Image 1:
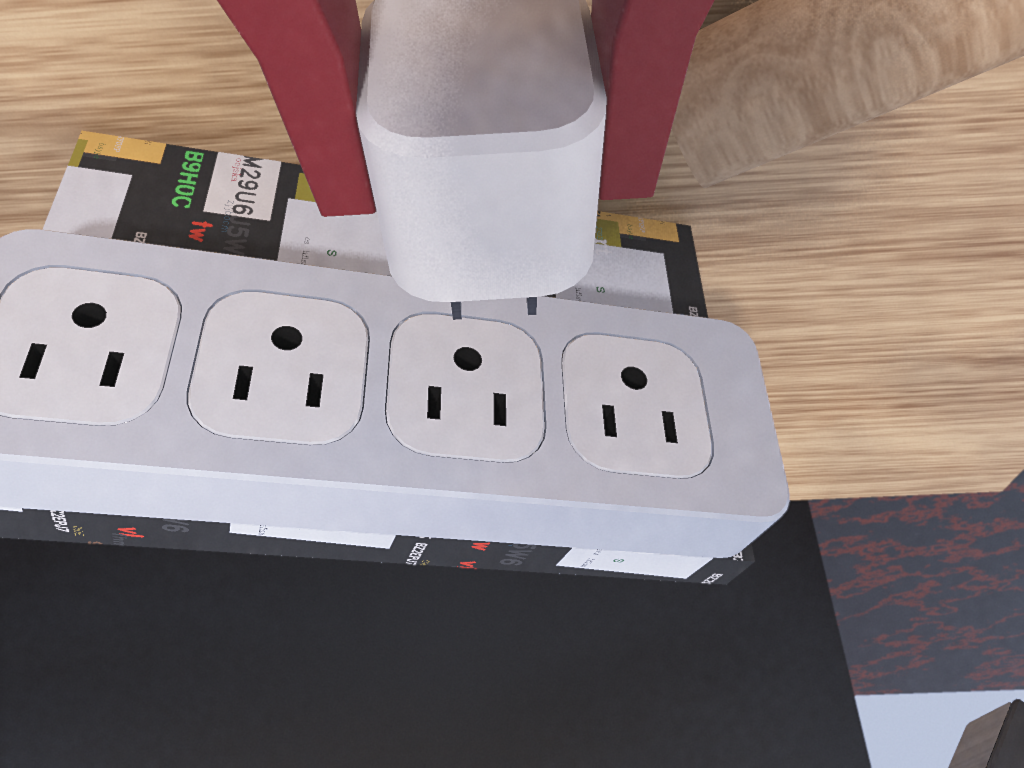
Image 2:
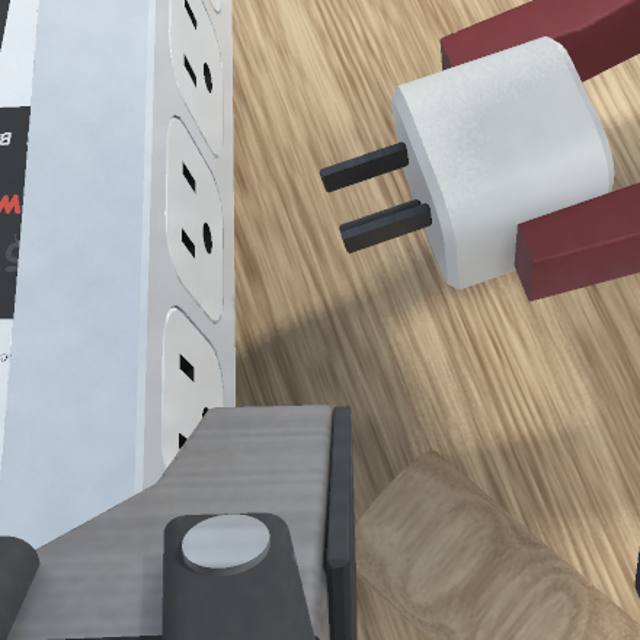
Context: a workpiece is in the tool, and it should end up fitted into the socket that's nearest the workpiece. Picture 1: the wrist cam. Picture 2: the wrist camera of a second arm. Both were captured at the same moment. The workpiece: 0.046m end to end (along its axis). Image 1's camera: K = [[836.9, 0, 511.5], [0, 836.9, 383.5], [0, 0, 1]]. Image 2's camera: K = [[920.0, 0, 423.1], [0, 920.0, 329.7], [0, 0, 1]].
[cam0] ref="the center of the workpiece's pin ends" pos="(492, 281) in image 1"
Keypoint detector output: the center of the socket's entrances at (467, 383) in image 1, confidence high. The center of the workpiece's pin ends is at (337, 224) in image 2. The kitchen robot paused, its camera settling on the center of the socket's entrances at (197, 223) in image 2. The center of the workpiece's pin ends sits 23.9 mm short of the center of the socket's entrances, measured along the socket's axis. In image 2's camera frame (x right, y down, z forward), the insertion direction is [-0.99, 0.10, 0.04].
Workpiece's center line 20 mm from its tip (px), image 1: (487, 197)
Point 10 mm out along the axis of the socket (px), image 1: (477, 354)
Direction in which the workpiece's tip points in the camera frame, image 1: [0.02, 0.55, 0.84]
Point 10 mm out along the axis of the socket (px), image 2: (253, 217)
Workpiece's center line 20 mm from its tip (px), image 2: (441, 188)
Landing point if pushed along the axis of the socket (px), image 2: (207, 238)
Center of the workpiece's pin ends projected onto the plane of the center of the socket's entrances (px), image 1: (467, 358)
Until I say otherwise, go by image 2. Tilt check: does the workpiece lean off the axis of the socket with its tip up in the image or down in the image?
Down
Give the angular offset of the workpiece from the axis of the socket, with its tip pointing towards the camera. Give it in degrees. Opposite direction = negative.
+7
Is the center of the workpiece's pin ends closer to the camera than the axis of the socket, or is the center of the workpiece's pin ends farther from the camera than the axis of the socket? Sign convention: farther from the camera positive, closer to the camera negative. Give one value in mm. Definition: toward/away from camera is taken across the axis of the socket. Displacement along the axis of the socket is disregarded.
+5
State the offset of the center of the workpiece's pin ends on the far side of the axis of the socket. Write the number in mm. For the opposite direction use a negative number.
+5
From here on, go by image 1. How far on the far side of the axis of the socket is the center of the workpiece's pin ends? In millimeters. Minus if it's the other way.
+6
